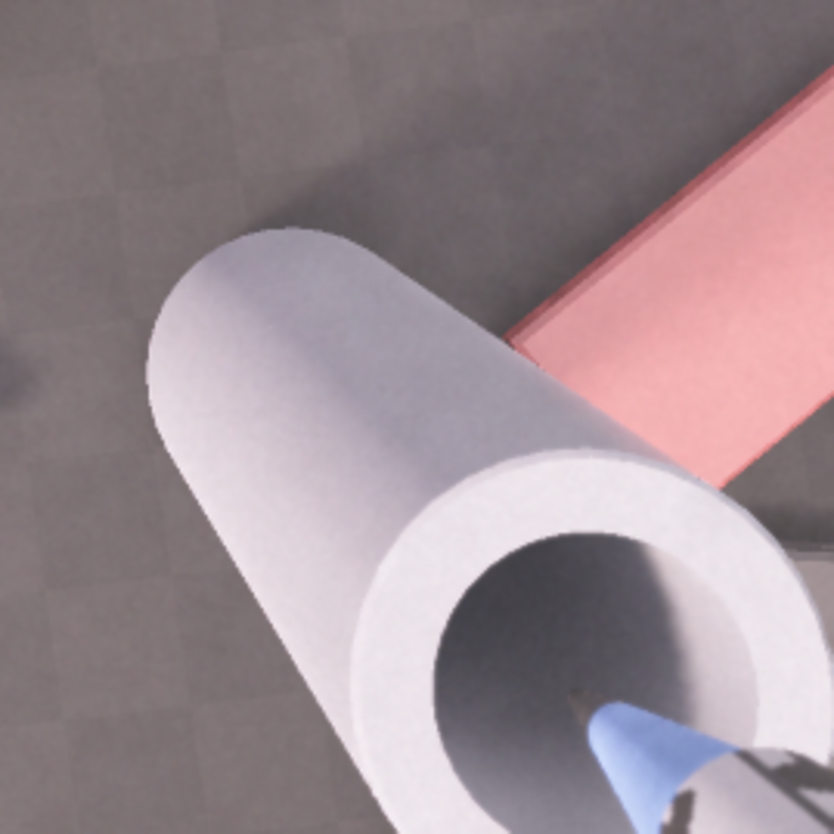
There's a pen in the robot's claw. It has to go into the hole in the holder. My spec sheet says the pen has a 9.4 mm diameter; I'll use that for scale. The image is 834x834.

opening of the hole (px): [594, 695]
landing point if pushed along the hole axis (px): [521, 636]
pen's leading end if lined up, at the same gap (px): [657, 762]
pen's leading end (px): [577, 697]
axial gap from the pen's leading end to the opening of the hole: 8.6 mm
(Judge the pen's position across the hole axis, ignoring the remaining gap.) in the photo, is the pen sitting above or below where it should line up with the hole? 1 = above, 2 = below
1
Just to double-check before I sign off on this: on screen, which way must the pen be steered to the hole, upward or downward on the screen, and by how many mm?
Downward, 3.0 mm
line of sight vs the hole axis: 26 degrees
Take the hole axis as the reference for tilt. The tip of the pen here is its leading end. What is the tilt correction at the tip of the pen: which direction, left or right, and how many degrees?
Right, 3°
